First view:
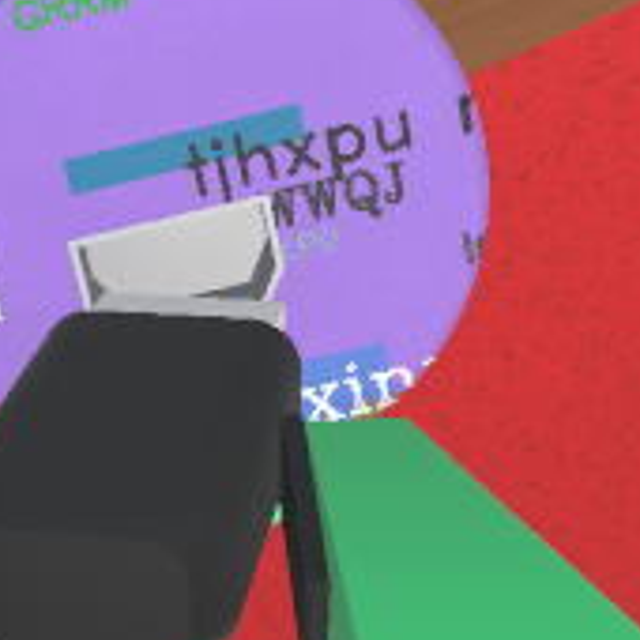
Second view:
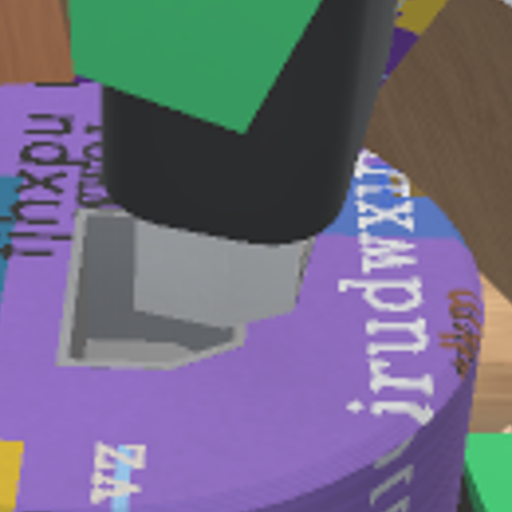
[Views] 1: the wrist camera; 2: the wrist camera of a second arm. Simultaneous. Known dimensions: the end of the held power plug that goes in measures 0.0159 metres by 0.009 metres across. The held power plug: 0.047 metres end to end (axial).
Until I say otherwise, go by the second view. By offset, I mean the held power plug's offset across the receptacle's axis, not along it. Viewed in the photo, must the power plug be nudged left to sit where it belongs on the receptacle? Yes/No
Yes
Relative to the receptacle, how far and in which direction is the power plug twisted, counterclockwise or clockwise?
It's twisted 12° clockwise.
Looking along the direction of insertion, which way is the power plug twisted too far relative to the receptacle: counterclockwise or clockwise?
clockwise
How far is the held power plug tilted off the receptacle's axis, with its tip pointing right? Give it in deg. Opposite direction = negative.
-1
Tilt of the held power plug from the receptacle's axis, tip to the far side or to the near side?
far side
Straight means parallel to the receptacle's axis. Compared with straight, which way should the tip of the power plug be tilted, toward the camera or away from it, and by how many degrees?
Toward the camera, 14°
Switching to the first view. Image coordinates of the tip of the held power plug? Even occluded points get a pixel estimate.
[194, 344]
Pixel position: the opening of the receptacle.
[181, 277]
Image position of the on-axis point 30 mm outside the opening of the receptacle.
[197, 392]
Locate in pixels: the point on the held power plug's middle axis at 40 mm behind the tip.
[88, 558]
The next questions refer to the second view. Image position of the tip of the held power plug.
[240, 235]
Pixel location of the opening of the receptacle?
[155, 286]
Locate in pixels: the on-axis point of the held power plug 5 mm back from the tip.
[244, 174]
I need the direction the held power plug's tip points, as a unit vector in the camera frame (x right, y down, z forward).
[0.01, 0.62, 0.78]
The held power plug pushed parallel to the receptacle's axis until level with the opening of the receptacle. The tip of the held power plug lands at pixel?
[237, 290]
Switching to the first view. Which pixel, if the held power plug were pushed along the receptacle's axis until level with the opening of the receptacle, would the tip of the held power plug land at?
[192, 330]
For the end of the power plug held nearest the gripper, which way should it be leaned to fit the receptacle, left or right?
right
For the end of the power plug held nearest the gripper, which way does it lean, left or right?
left
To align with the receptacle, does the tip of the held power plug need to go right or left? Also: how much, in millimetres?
left, 0.3 mm
